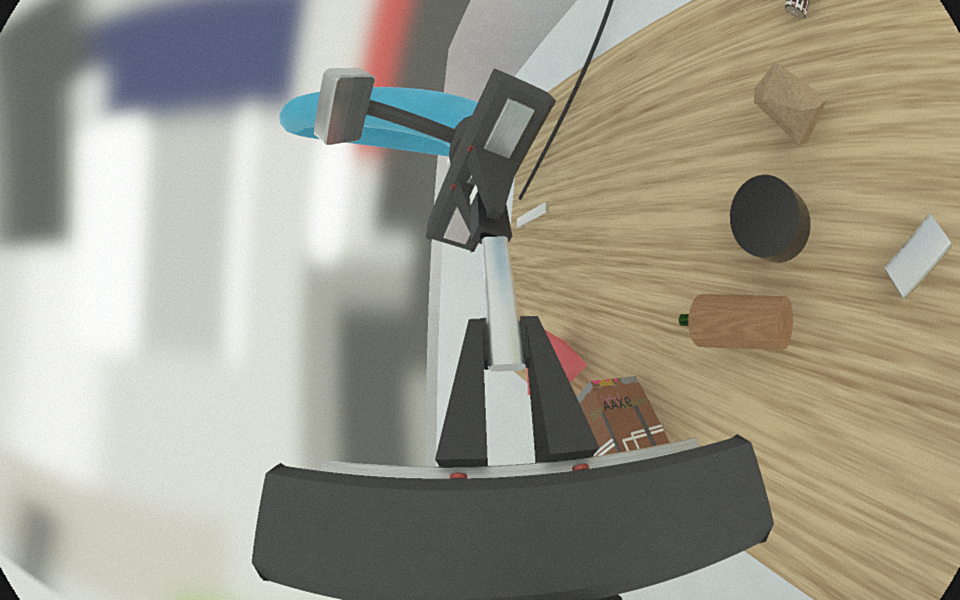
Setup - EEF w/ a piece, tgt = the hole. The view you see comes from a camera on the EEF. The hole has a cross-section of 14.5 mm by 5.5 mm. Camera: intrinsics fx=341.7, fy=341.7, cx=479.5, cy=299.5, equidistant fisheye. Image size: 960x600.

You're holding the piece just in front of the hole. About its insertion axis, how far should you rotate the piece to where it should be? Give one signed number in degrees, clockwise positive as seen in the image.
+24.9°

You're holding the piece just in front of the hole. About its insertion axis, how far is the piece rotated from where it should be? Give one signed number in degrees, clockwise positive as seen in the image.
-24.9°

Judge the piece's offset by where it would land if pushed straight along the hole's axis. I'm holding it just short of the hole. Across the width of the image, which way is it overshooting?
To the right.

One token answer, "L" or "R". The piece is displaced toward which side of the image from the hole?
R

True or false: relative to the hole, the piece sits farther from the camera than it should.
False

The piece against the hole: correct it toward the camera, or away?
away
